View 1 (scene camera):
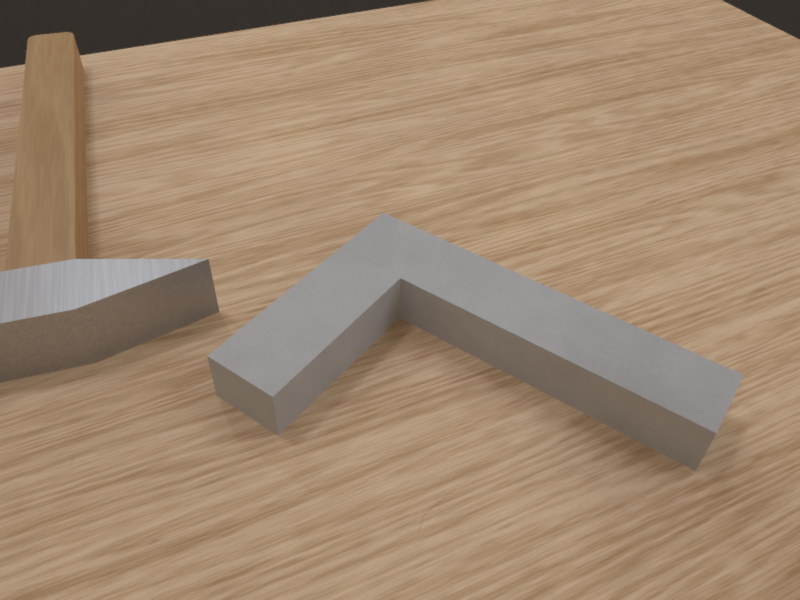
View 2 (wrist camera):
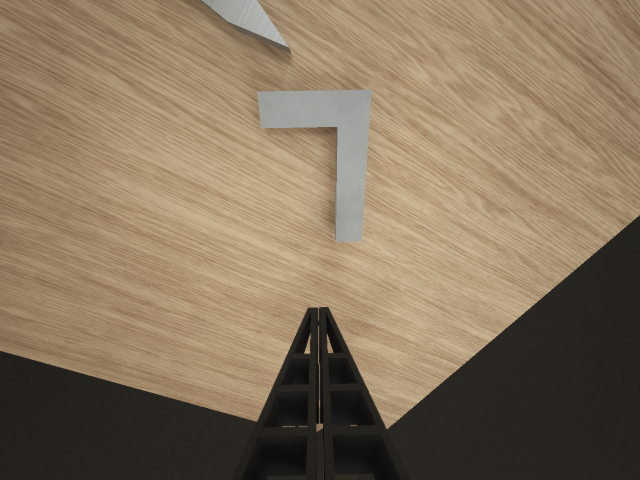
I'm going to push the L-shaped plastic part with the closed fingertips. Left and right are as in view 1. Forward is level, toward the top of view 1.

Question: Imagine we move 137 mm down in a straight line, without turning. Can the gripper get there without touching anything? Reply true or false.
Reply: true
